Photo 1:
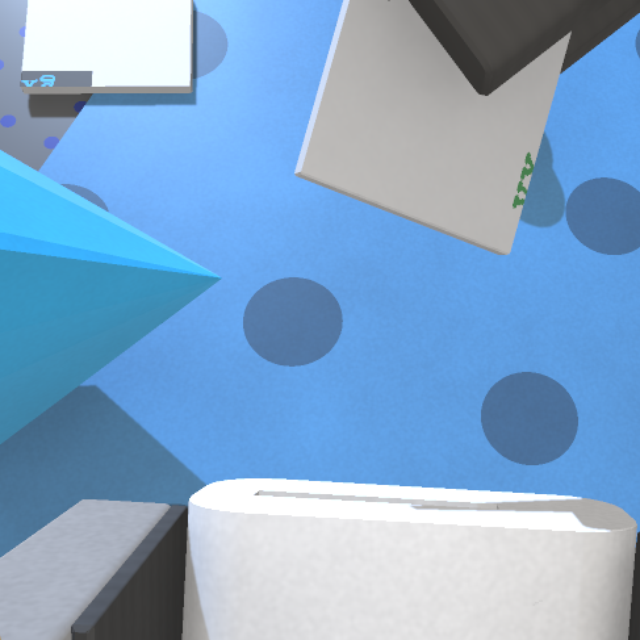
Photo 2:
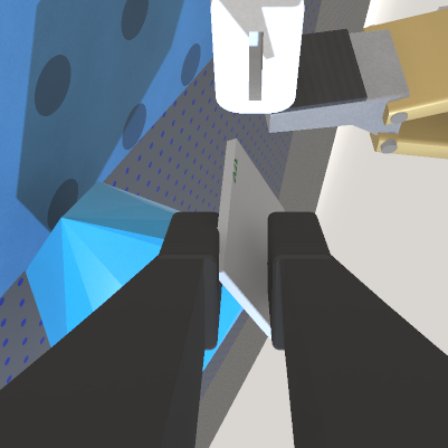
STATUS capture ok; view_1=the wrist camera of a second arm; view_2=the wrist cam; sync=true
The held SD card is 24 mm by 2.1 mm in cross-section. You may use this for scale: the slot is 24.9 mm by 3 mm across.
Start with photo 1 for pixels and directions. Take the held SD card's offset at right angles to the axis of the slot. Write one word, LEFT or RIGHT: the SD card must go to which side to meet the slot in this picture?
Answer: LEFT

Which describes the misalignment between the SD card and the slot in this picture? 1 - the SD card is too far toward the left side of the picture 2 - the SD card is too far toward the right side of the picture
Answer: 2

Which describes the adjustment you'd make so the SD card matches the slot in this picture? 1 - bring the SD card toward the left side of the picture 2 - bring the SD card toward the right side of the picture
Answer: 1

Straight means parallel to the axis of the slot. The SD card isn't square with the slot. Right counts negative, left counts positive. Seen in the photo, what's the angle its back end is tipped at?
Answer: -12°

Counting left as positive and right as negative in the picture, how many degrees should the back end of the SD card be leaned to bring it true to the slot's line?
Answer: 12°

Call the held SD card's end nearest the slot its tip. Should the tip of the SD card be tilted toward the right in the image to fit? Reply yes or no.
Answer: yes

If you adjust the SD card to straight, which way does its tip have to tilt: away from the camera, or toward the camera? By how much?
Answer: Away from the camera, 3 degrees

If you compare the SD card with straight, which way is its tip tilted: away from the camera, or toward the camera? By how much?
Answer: Toward the camera, 3 degrees
